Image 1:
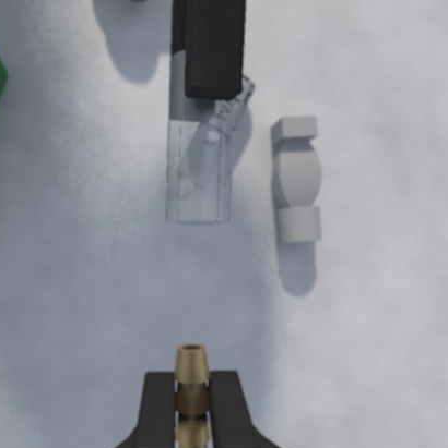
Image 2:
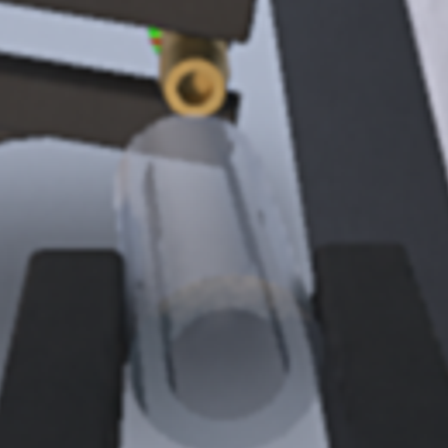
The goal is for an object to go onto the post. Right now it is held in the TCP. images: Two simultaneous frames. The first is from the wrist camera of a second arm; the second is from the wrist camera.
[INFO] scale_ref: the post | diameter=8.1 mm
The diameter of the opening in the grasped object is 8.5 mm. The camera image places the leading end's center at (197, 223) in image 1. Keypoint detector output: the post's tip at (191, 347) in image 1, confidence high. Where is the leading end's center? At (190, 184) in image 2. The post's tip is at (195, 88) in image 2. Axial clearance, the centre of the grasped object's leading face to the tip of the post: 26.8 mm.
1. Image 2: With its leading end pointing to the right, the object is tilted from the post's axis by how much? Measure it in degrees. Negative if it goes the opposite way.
-4
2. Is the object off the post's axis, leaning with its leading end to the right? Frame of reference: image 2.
No
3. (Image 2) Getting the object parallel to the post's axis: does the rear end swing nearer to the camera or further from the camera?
Nearer
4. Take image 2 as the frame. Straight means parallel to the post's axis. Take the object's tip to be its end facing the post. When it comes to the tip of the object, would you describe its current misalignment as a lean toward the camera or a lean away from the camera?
Toward
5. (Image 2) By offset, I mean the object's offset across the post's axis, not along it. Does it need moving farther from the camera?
No.
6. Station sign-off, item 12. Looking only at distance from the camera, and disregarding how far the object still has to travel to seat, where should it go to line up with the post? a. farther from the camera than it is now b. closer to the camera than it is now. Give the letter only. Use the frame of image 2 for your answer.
b
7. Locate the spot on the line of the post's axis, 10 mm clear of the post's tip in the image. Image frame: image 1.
(190, 302)
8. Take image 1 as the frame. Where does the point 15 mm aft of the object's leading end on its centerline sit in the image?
(199, 151)
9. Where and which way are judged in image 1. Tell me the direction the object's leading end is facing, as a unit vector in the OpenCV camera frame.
[-0.03, 1.00, 0.07]
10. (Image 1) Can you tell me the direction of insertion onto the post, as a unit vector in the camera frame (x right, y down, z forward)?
[0.02, 0.99, 0.14]
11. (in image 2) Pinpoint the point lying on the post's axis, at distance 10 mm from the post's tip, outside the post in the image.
(196, 114)
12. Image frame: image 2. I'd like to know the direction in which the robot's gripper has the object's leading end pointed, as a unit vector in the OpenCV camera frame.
[-0.09, -0.24, 0.97]
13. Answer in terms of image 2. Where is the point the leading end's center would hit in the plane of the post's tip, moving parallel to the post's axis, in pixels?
(187, 103)
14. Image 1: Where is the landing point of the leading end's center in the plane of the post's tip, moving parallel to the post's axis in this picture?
(199, 348)
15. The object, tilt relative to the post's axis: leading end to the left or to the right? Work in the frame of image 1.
Left
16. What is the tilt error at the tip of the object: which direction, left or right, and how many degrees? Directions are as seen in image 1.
Left, 2°
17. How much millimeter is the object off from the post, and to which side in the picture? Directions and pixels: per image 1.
2 mm to the right
